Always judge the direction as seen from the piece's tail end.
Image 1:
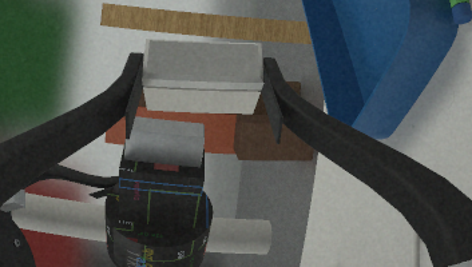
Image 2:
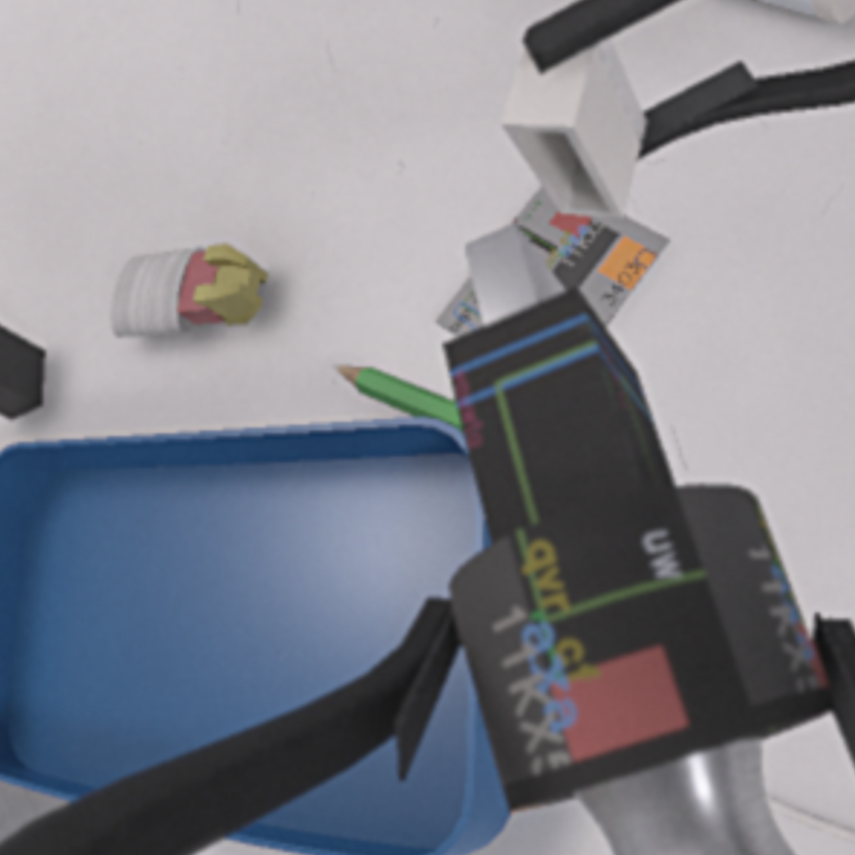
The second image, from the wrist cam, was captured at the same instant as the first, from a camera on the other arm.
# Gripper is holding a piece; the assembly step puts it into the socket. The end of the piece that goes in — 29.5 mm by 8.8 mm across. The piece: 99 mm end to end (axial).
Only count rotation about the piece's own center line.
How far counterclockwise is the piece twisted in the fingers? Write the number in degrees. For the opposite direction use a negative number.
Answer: 18
